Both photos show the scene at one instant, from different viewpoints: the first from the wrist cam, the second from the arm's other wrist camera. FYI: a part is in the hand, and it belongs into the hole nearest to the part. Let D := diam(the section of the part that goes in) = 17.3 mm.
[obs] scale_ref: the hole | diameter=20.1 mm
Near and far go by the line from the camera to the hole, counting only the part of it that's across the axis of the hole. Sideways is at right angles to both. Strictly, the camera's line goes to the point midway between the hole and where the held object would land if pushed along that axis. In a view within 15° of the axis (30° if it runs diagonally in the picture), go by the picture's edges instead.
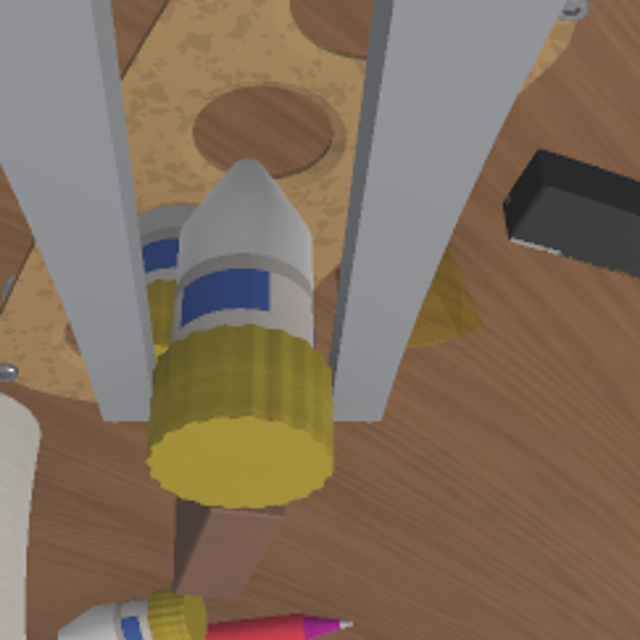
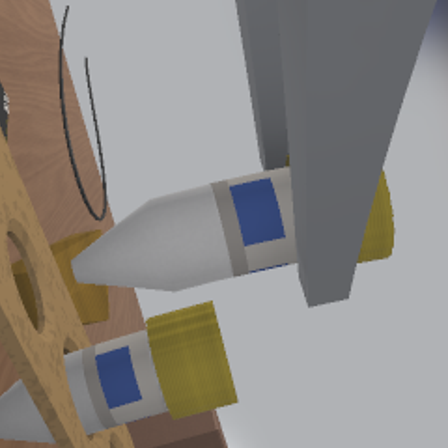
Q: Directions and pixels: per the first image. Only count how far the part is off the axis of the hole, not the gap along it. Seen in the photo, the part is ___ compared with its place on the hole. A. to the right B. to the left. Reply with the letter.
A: B
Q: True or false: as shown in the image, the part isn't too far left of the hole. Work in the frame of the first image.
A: False
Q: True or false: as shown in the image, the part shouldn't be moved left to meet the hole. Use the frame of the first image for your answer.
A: True
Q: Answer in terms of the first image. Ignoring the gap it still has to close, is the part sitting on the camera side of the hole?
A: Yes
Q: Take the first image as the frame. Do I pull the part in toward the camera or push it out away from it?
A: Push it out away from the camera, 1.2 mm.
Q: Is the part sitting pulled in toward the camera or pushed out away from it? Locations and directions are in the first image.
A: Pulled in toward the camera, 1.2 mm.
